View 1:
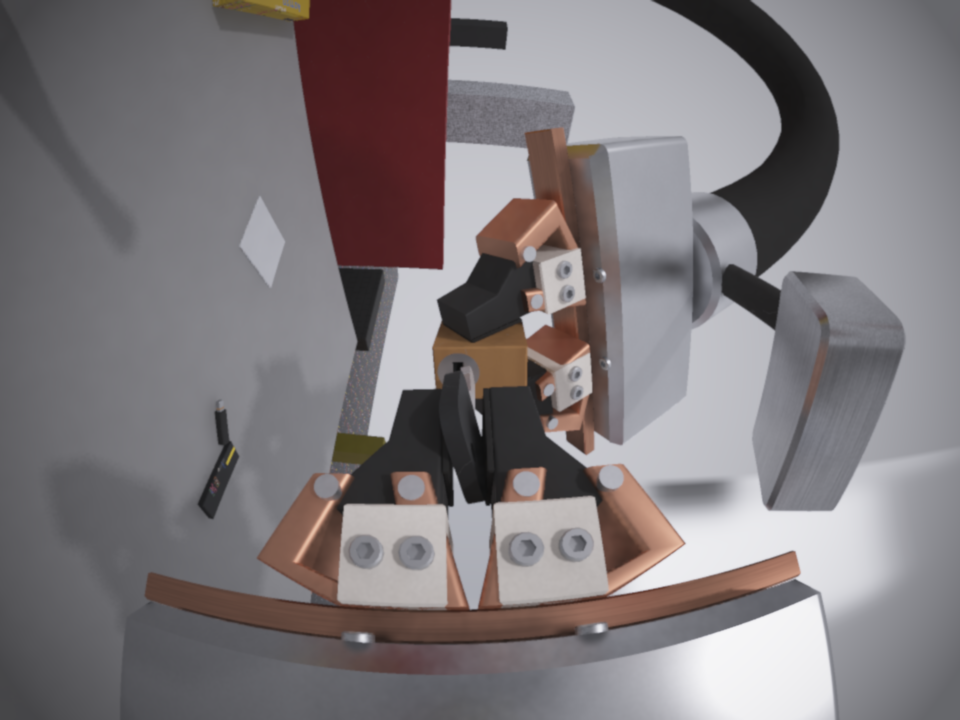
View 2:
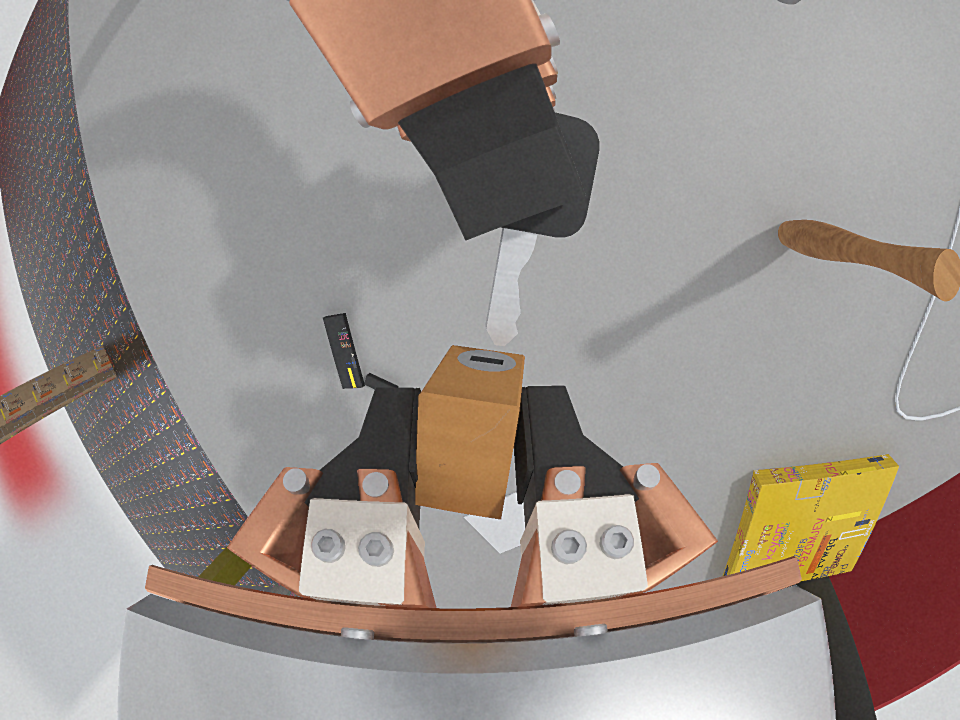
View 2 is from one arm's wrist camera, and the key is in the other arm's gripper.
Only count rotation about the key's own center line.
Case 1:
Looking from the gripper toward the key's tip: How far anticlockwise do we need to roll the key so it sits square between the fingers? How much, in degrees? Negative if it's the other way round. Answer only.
-13
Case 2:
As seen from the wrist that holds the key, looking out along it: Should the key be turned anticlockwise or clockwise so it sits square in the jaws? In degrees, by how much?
13° clockwise
